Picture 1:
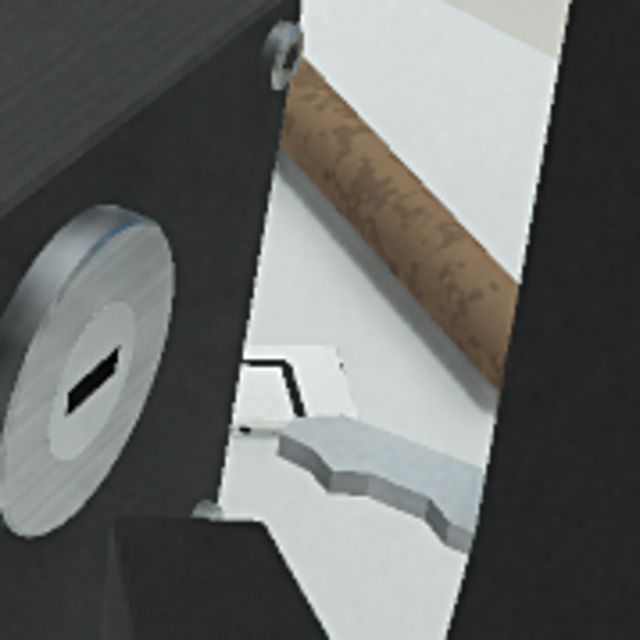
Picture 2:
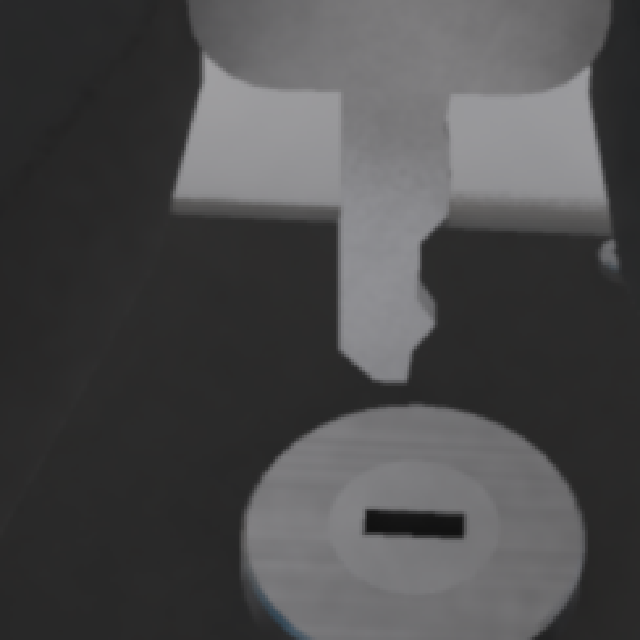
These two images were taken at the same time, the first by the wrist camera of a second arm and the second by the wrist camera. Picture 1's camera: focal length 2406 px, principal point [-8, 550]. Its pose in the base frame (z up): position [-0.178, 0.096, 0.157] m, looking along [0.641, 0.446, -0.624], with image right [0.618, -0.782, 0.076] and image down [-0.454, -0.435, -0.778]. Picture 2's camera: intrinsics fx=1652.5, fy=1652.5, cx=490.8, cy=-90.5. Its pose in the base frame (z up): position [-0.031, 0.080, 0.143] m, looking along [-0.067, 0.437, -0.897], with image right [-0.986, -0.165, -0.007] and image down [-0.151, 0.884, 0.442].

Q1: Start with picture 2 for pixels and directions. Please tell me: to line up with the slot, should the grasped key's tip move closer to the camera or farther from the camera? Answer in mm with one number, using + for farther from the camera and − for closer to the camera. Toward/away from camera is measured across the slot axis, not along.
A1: 0

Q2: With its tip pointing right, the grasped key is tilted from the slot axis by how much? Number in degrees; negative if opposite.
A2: 1

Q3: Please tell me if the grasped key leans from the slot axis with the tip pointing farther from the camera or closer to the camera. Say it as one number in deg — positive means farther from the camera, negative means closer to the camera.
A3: 1

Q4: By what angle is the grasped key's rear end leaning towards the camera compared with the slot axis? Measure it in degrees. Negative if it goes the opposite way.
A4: 1

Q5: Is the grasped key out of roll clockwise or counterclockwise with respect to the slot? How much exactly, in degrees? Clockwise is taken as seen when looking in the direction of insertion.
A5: Counterclockwise, 2°

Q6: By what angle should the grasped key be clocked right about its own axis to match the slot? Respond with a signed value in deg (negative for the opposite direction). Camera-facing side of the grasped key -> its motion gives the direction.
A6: -2
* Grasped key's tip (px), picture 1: [285, 436]
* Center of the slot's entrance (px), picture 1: [92, 381]
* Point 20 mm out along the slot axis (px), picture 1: [313, 473]
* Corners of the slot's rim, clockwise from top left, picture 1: [68, 390], [118, 345], [115, 372], [65, 418]
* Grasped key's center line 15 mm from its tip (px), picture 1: [460, 505]
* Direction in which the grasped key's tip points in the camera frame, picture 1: [-0.85, -0.37, 0.37]
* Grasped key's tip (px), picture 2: [391, 370]
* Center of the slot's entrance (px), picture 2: [414, 524]
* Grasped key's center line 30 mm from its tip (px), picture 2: [400, 29]
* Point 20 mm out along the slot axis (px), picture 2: [424, 328]
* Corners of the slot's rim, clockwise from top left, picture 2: [365, 508], [465, 513], [464, 539], [362, 535]
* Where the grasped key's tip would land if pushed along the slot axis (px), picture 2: [385, 527]
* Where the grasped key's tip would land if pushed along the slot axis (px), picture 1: [107, 363]

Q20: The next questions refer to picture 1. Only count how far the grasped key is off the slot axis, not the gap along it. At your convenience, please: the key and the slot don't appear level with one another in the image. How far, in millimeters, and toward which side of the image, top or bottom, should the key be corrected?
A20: Toward the bottom, 2 mm
